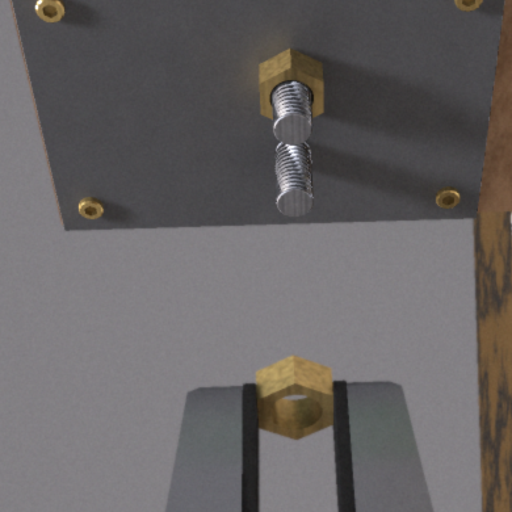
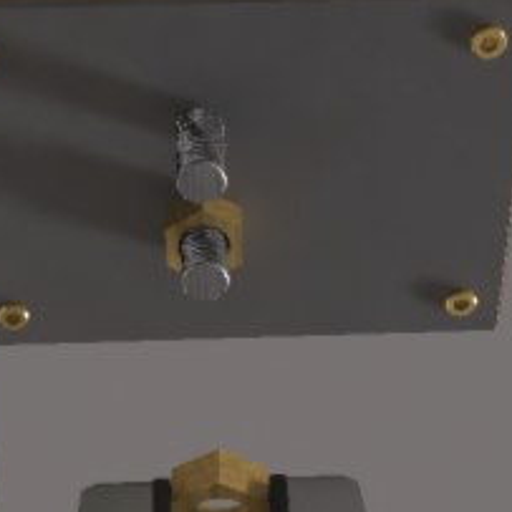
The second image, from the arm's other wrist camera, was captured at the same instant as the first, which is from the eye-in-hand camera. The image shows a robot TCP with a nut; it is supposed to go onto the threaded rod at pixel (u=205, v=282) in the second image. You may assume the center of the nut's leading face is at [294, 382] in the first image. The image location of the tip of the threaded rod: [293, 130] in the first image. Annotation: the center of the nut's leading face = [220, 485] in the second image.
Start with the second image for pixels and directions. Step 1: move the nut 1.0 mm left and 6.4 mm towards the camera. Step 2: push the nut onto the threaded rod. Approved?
No. That move goes the wrong way. Move the nut 1.0 mm left and 6.4 mm away from the camera. Then guide it straight on.
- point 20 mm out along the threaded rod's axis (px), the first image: [296, 223]
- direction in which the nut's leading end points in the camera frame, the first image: [-0.06, -0.77, 0.64]
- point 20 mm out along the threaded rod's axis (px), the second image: [208, 387]
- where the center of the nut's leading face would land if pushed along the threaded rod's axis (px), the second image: [212, 238]
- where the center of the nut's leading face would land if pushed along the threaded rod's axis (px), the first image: [286, 164]
